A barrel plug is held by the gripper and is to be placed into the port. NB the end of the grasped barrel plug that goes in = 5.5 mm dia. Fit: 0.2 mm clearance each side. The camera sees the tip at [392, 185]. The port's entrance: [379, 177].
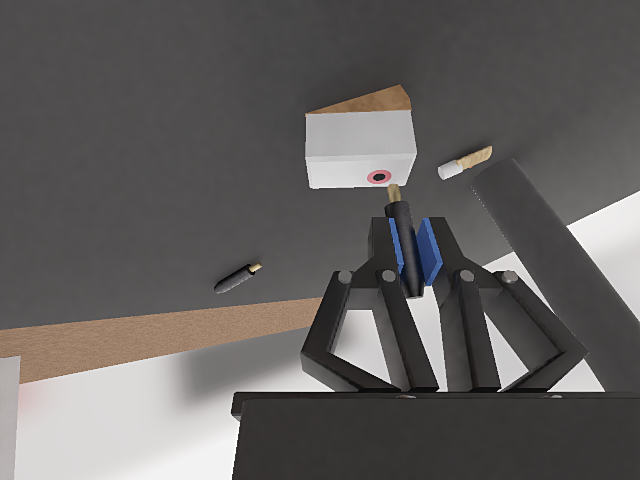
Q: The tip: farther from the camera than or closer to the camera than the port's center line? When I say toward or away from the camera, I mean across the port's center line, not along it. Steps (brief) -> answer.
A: Tip at [392, 185], port at [379, 177]
Gap along the axis ≈ 2.3 mm
Pushed straight in, it lands at [392, 181]
Its miss has a component of 5.9 px farther from the camera
Scale that way ≈ 1.21 px/mm
Offset = 5.9 / 1.21 = 4.9 mm
So: Farther
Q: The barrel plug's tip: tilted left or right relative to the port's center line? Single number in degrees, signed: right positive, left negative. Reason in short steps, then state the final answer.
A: Tip at [392, 185]
50 mm back along its center line: [413, 291]
If it were straight, that would be at [404, 290]
The difference has a component of 9.0 px right
At about 2.54 px/mm, that's 9.0 / 2.54 = 3.5 mm
Its back end leans asin(3.5 / 50) = 4° that way, so its tip points left
So: -4
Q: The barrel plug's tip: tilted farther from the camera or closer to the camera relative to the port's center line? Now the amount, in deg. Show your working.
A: Tip at [392, 185]
50 mm back along its center line: [413, 291]
If it were straight, that would be at [404, 290]
The difference has a component of 2.4 px farther from the camera
At about 0.57 px/mm, that's 2.4 / 0.57 = 4.2 mm
Its back end leans asin(4.2 / 50) = 5° that way, so its tip points closer to the camera
So: Closer, 5°
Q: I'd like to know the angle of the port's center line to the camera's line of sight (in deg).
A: 56°
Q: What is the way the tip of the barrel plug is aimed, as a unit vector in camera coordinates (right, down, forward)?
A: [-0.09, -0.94, 0.34]
